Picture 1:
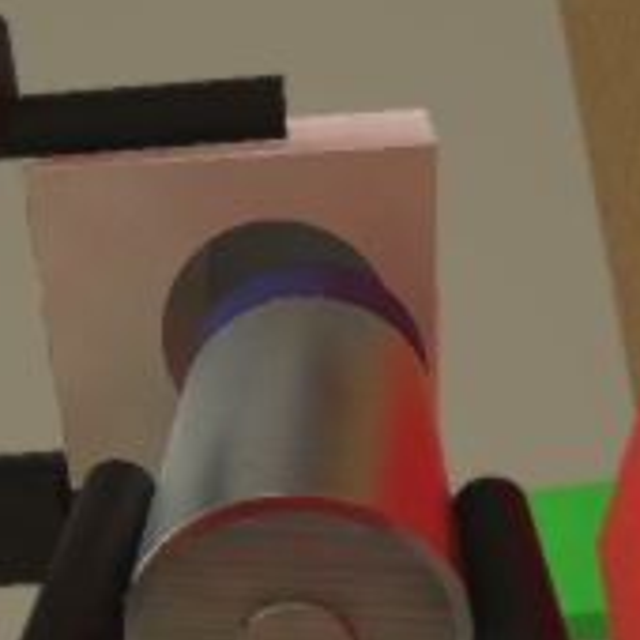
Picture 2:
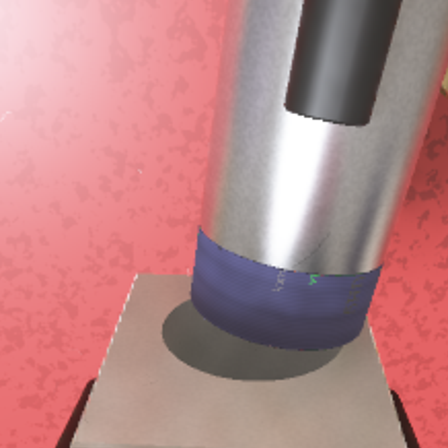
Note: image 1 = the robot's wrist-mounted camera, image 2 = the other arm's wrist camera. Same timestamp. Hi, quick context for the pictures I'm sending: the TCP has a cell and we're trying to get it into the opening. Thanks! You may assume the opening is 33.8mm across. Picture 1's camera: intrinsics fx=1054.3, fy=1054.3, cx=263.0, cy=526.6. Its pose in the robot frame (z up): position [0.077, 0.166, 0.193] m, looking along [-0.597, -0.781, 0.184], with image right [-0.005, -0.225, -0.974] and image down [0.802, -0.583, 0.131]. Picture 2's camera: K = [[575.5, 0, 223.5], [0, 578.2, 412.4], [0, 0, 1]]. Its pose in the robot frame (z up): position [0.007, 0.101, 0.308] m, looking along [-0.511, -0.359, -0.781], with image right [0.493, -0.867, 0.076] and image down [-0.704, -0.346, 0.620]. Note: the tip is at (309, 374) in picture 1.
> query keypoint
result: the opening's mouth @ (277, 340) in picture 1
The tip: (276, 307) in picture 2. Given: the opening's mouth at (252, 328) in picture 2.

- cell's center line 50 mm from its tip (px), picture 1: (299, 578)
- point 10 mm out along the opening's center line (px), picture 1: (270, 360)
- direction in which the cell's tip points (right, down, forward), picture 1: [0.06, -0.54, 0.84]
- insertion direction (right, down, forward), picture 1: [0.11, -0.42, 0.90]
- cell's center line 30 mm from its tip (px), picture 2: (314, 135)
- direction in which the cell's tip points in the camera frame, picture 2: [-0.15, 0.80, 0.58]
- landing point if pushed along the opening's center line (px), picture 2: (275, 317)
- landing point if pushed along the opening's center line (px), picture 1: (310, 369)

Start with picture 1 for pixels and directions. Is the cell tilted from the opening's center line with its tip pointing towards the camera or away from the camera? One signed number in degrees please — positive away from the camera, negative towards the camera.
-6

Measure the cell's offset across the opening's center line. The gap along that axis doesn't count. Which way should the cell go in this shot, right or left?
It should go left.

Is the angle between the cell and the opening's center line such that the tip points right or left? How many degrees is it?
left, 5°

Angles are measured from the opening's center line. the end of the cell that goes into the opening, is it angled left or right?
left

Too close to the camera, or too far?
Too far.
